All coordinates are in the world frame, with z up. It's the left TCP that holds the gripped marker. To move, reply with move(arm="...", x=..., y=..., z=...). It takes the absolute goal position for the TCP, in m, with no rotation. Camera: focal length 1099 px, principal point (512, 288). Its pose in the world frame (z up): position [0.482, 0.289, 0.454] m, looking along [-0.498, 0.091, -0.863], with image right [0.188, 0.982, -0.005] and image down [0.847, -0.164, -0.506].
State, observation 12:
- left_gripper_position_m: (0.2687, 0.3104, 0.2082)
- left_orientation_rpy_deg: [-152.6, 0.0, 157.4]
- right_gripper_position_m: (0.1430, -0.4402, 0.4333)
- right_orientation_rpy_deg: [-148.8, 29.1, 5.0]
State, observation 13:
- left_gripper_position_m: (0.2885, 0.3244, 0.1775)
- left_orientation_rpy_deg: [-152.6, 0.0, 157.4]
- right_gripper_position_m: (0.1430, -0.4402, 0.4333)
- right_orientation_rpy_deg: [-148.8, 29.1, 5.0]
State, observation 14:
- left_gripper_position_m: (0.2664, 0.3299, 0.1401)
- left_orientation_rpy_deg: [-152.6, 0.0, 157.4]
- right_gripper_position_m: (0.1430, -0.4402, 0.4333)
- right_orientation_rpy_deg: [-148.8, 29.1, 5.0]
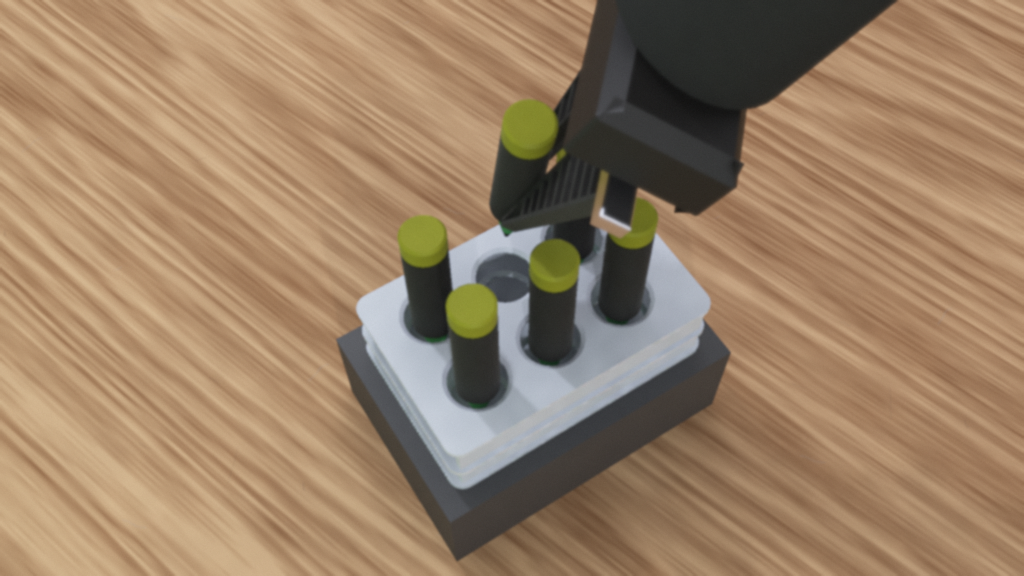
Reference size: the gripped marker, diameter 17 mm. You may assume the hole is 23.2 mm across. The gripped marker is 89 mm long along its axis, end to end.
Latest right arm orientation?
[-148.8, 29.1, 5.0]
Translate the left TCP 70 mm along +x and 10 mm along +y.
move(arm="left", x=0.3364, y=0.3399, z=0.1401)
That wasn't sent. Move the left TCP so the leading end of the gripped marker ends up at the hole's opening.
move(arm="left", x=0.2715, y=0.3282, z=0.1193)
